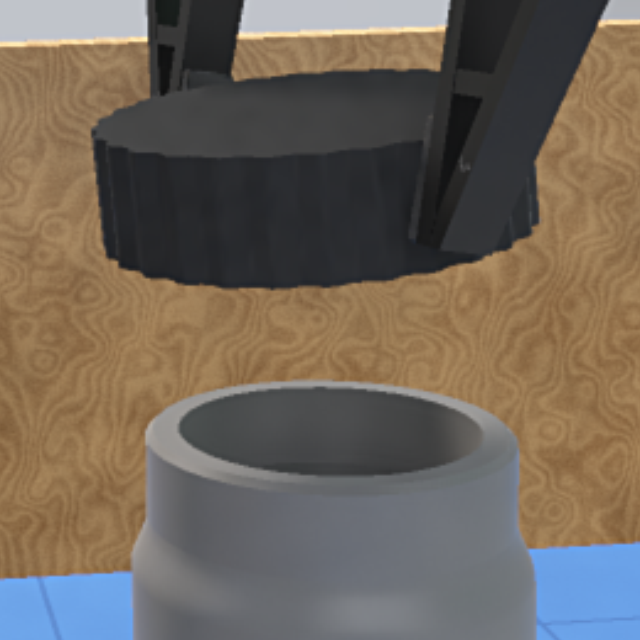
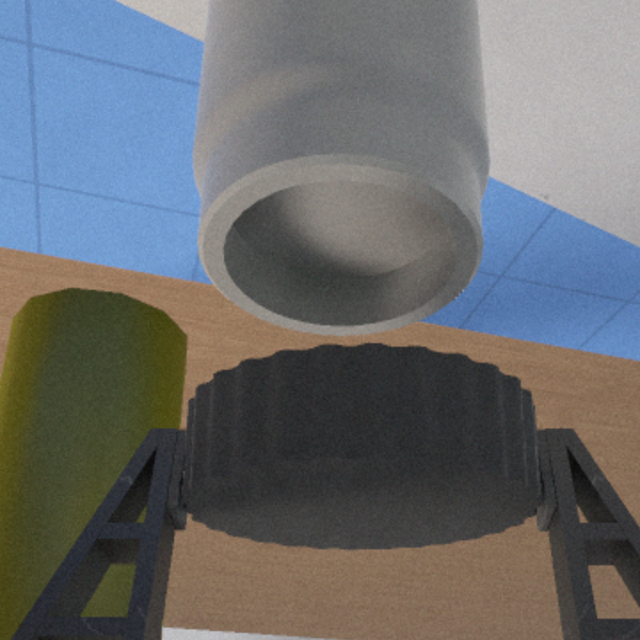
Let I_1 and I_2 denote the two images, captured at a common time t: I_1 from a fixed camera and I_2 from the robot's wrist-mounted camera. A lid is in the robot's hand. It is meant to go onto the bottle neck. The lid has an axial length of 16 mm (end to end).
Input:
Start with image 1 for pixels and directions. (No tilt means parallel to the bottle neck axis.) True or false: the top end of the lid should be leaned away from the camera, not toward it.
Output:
True
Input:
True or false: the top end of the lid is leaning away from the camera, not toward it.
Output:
False
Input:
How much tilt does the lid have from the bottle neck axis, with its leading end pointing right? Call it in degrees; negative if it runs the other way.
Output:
4
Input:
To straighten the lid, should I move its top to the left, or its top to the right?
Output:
Top to the right
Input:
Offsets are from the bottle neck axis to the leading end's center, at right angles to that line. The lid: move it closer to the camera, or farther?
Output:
Farther
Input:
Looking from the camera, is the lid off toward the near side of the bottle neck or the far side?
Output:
Near side
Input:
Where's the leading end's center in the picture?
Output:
(316, 228)
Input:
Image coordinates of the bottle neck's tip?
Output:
(328, 428)
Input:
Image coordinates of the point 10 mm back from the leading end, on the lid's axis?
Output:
(310, 153)
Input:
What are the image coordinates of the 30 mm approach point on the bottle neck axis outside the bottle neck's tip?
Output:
(327, 207)
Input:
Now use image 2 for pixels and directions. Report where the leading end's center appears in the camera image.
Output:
(360, 418)
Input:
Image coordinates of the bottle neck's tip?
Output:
(340, 262)
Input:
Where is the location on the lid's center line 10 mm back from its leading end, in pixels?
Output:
(360, 477)
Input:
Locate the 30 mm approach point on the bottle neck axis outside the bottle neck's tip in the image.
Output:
(338, 418)
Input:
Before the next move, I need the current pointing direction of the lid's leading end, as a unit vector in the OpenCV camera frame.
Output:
[0.00, -0.95, 0.31]
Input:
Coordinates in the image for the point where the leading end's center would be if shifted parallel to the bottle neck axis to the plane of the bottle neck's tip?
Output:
(360, 275)
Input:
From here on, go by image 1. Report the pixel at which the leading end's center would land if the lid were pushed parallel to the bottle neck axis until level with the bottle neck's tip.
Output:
(318, 439)
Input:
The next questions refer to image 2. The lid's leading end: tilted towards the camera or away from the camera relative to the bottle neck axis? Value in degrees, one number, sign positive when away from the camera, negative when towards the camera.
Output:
-5
